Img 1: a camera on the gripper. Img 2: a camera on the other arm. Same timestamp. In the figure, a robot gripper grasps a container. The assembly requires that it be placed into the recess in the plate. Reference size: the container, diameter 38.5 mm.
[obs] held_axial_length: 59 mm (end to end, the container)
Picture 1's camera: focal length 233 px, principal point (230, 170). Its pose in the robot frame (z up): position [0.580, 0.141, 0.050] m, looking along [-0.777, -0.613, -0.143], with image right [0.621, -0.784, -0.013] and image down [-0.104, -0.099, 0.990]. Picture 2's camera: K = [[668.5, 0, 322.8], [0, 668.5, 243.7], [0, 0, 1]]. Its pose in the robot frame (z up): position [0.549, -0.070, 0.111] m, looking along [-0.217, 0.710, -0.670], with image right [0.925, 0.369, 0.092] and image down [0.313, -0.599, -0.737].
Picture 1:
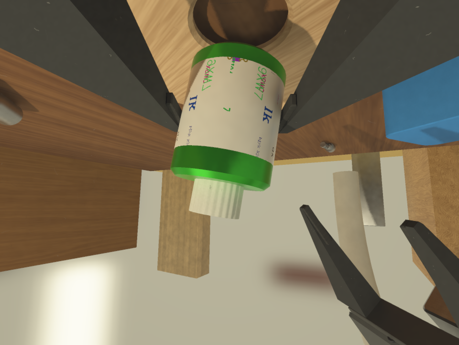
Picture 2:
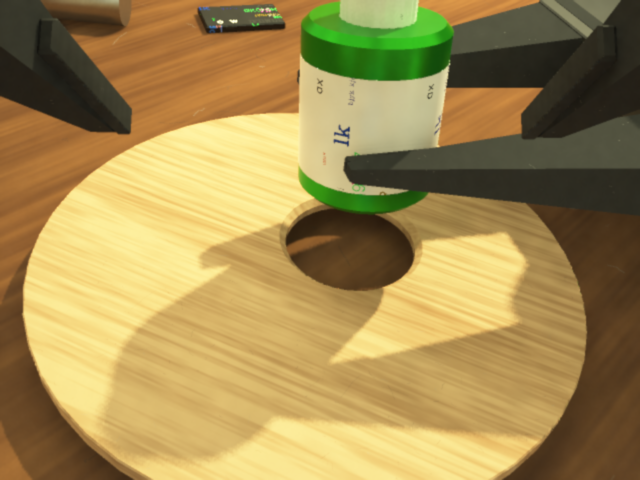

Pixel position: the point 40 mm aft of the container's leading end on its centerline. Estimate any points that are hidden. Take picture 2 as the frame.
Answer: (375, 46)
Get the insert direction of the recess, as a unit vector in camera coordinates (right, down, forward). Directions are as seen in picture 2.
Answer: [-0.09, 0.74, 0.67]
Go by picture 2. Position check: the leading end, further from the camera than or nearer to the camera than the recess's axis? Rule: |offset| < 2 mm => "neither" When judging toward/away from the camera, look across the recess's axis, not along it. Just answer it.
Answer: neither
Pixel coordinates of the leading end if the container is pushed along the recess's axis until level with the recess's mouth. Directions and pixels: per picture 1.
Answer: (239, 24)
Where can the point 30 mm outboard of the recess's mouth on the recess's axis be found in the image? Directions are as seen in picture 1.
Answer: (239, 92)
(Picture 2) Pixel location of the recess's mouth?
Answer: (351, 238)
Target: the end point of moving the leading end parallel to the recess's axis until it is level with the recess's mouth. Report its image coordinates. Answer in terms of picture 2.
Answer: (355, 237)
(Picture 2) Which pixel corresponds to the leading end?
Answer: (364, 183)
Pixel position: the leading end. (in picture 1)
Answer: (239, 70)
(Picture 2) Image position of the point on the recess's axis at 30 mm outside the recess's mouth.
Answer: (364, 159)
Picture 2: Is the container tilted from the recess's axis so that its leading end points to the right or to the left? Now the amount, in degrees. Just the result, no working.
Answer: right, 4°
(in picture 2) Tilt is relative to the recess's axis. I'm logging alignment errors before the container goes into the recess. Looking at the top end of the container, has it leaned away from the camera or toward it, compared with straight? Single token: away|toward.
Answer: away
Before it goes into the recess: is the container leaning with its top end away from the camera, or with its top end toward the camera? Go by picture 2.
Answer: away
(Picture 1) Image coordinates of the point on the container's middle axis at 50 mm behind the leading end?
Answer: (218, 190)
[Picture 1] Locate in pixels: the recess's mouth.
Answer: (240, 26)
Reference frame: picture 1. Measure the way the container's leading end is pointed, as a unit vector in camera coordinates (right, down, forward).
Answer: [0.17, -0.98, 0.13]
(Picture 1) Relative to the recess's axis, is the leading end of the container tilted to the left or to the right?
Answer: right
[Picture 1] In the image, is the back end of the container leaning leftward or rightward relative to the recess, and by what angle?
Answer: Leftward, 9°
